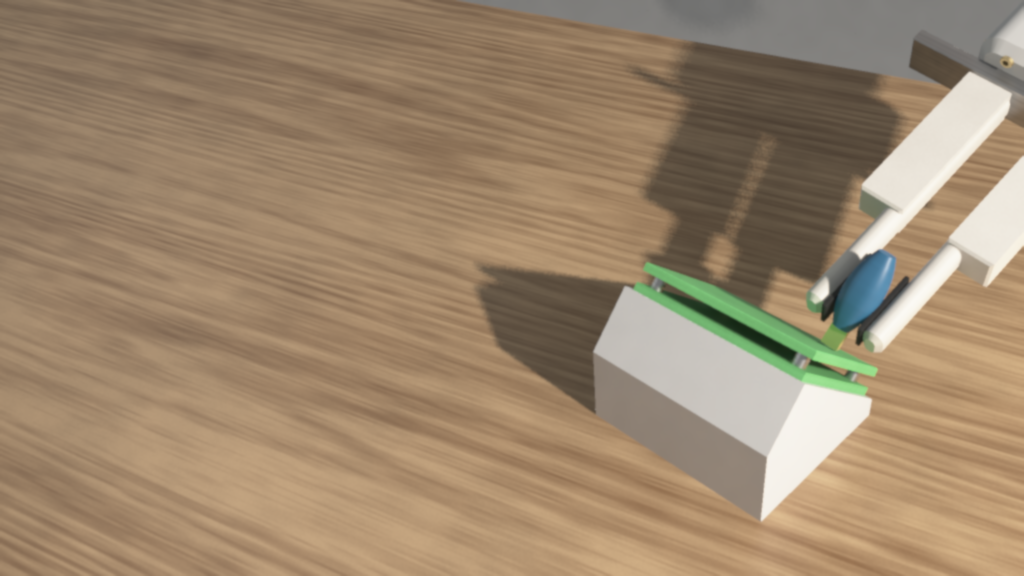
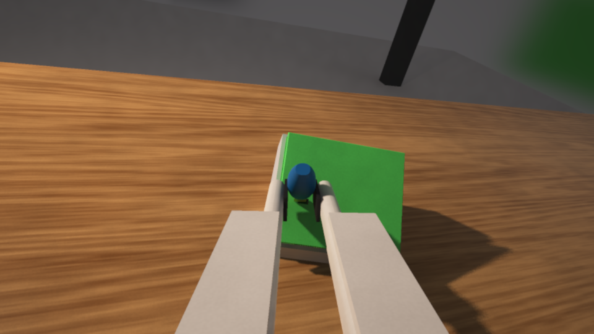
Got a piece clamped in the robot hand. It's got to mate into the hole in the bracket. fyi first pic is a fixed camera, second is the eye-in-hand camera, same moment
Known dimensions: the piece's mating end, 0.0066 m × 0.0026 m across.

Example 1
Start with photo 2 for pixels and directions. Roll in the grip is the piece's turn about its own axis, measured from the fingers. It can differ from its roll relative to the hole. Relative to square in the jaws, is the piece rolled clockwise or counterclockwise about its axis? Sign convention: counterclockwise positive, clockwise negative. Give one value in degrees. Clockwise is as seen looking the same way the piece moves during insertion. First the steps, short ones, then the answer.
Across its tip, its midline runs from (293, 199) to (306, 199)
Square in the fingers, that would run from (293, 199) to (306, 199)
So it's rolled about 0°
So: 0
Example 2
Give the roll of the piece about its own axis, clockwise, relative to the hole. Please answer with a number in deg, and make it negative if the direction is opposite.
-6
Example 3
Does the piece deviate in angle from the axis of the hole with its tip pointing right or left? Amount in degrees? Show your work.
Tip at (299, 199)
30 mm back along its center line: (302, 177)
If it were straight, that would be at (311, 191)
The difference has a component of 8.5 px left
At about 2.12 px/mm, that's 8.5 / 2.12 = 4.0 mm
Its tail end leans asin(4.0 / 30) = 8° that way, so its tip points right
So: right, 8°
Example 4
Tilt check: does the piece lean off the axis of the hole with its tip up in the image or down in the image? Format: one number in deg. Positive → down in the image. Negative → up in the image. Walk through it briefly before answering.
Tip at (299, 199)
30 mm back along its center line: (302, 177)
If it were straight, that would be at (311, 191)
The difference has a component of 13.9 px up in the image
At about 2.13 px/mm, that's 13.9 / 2.13 = 6.5 mm
Its tail end leans asin(6.5 / 30) = 13° that way, so its tip points down in the image
So: 13
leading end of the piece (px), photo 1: (829, 345)
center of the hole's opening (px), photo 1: (825, 346)
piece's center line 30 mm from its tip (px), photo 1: (873, 275)
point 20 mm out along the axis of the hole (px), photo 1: (851, 296)
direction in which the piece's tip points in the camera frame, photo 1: [-0.40, 0.83, 0.38]
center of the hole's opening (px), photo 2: (302, 200)
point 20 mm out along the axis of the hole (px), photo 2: (309, 195)
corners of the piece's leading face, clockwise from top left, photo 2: (294, 197), (306, 197), (306, 201), (293, 201)
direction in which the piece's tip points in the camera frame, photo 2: [-0.03, 0.44, 0.90]
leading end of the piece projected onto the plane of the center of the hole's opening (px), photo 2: (299, 199)
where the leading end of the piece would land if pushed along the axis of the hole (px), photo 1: (828, 347)
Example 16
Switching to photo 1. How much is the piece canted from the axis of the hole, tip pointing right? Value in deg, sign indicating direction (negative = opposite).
-5
